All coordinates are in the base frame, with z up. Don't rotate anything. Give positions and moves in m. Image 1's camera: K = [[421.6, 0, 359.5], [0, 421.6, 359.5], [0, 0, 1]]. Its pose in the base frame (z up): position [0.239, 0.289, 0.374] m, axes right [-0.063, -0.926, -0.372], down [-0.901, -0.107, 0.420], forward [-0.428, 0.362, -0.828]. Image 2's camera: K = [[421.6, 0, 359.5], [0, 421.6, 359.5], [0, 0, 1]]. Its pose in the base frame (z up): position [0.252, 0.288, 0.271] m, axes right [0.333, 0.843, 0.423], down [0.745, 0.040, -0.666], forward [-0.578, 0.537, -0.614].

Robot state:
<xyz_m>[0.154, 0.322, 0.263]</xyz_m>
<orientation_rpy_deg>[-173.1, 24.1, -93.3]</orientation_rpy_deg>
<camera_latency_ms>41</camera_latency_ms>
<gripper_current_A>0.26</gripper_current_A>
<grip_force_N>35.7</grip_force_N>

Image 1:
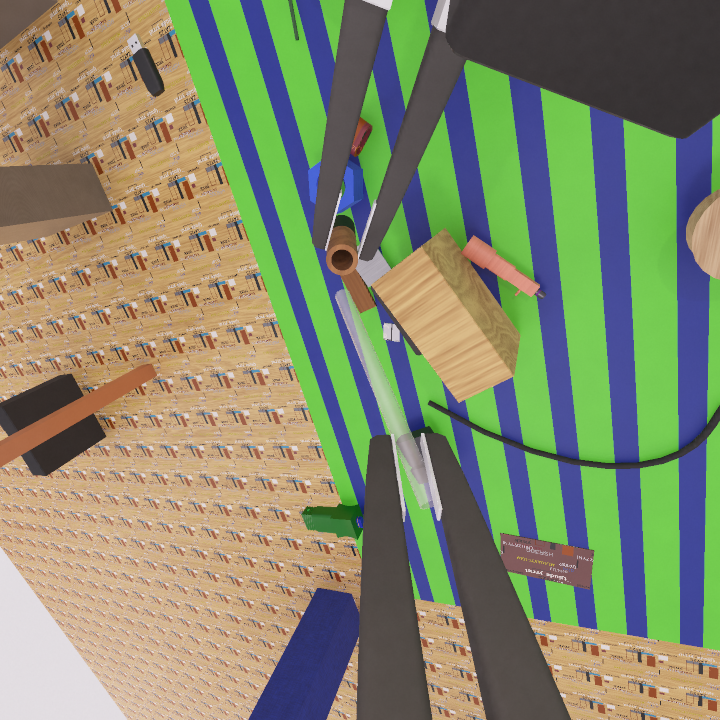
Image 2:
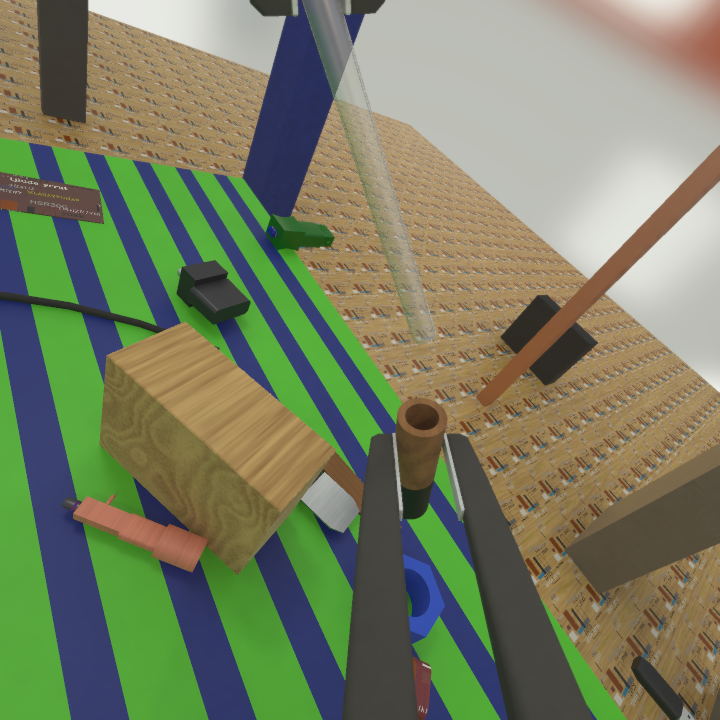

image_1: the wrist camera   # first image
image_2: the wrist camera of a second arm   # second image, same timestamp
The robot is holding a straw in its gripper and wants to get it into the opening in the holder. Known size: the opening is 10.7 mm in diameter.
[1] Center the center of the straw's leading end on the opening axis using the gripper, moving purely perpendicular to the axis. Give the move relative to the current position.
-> [0.006, -0.001, 0.001]
